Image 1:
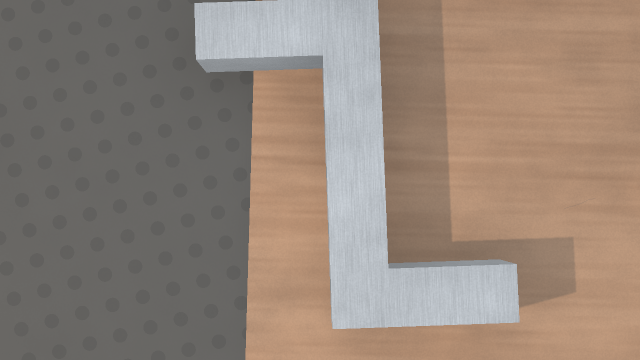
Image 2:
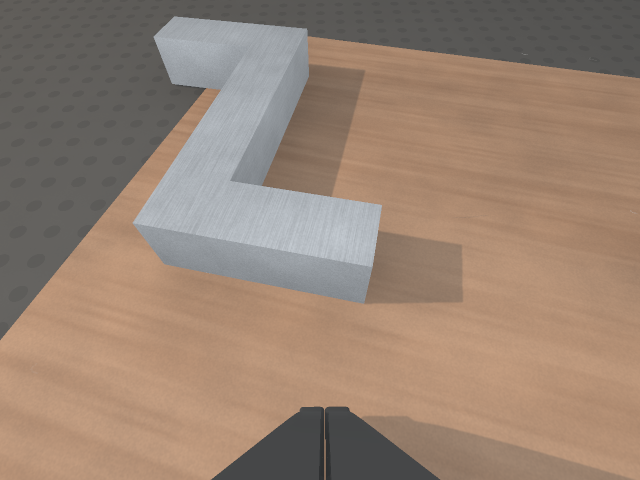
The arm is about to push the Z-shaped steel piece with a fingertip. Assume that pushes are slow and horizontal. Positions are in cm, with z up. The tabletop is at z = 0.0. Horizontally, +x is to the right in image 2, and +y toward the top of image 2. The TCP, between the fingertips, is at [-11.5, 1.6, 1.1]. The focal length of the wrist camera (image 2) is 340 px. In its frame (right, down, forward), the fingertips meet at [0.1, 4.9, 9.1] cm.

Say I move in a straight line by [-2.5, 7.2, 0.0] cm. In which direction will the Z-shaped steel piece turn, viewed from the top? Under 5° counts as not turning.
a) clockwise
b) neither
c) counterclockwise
b

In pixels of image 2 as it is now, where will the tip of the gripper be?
[257, 213]

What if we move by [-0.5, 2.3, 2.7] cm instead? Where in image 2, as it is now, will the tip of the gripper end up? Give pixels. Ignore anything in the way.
[304, 301]
